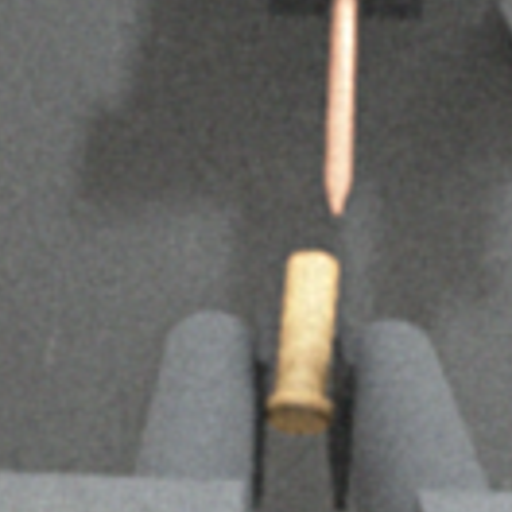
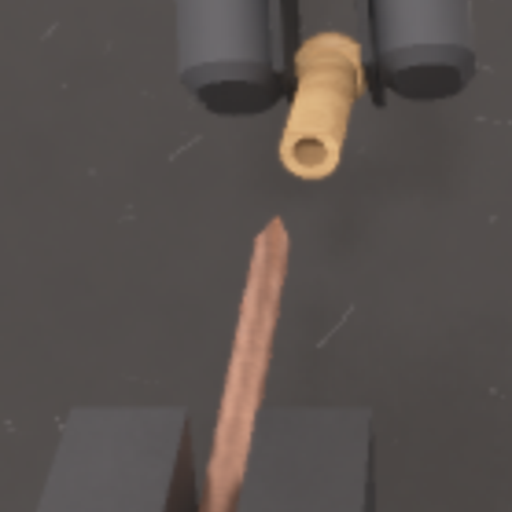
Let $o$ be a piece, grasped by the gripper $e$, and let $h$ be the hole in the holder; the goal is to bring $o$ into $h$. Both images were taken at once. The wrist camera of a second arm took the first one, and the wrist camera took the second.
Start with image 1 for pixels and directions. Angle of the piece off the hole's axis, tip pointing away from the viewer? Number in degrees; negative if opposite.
-1

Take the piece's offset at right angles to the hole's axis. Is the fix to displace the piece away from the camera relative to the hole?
No

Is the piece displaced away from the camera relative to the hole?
Yes
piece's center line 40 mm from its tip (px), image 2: (235, 435)
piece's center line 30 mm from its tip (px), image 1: (342, 56)
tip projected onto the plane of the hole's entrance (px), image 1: (330, 276)
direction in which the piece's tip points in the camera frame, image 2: [0.00, -0.51, 0.86]
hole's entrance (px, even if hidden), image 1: (313, 264)
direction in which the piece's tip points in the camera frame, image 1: [-0.07, 0.94, -0.34]

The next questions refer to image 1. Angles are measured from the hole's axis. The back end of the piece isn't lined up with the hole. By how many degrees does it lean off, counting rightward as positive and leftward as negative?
-2°

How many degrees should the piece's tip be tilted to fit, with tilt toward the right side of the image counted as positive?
-2°
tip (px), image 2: (277, 219)
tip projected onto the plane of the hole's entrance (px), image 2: (290, 175)
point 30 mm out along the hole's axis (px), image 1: (330, 95)
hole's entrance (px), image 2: (309, 152)
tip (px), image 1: (336, 214)
